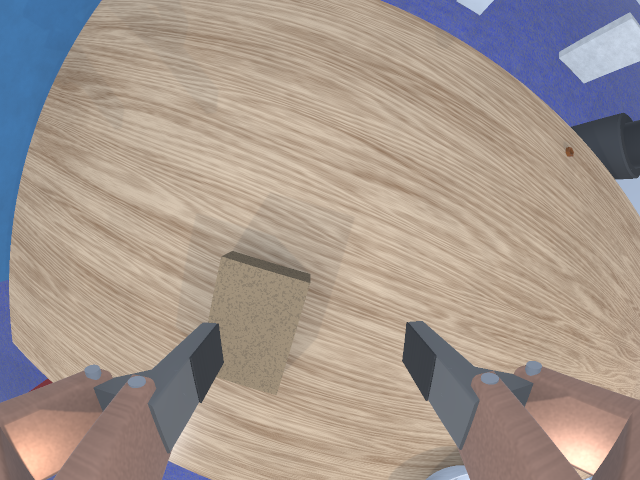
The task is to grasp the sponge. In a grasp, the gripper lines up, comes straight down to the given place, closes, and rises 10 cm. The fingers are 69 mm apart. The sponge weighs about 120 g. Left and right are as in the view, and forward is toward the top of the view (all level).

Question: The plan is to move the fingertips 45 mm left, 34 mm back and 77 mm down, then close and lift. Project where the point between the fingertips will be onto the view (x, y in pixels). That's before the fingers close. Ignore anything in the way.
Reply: (246, 336)

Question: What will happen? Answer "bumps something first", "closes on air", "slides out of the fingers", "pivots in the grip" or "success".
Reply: closes on air

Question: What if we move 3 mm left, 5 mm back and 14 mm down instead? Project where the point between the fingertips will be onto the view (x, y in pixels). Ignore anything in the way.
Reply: (305, 342)

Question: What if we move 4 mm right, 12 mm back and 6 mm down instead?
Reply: (322, 364)

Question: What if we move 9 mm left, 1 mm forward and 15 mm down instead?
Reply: (291, 328)

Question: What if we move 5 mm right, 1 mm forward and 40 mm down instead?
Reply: (322, 308)
